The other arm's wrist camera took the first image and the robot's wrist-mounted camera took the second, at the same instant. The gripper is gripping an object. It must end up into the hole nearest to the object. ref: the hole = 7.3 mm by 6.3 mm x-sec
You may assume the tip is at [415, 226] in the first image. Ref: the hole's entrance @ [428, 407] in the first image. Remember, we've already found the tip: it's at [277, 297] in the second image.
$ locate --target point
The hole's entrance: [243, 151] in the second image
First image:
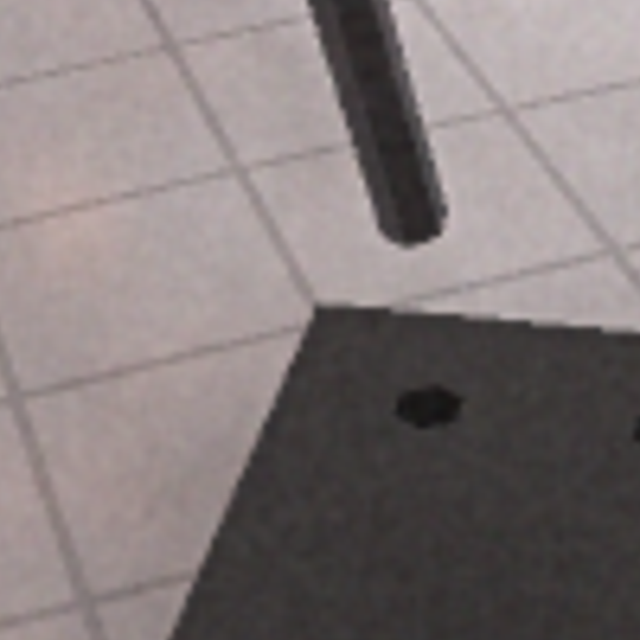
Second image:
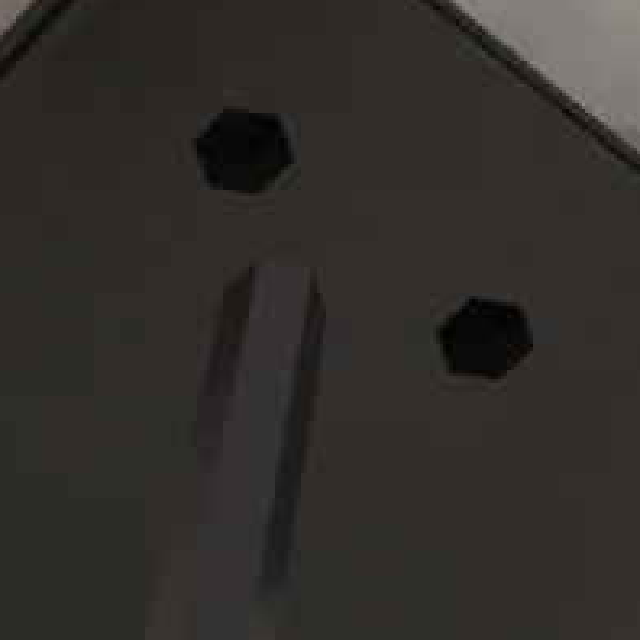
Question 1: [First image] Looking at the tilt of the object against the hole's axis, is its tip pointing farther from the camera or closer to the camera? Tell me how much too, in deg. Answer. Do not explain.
10° farther
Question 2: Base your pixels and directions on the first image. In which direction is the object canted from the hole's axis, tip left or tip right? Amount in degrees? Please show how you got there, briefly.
Tip at [415, 226]
20 mm back along its center line: [366, 62]
If it were straight, that would be at [404, 35]
The difference has a component of 38.8 px left
At about 11.57 px/mm, that's 38.8 / 11.57 = 3.4 mm
Its rear end leans asin(3.4 / 20) = 10° that way, so its tip points right
Answer: 10° right
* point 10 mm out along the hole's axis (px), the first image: [423, 324]
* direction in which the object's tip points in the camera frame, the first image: [0.20, 0.63, 0.75]
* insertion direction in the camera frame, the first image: [0.05, 0.77, 0.63]
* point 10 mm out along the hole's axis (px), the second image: [261, 211]
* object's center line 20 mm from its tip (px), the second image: [242, 477]
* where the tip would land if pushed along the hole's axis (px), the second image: [236, 158]
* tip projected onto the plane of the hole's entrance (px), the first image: [427, 411]
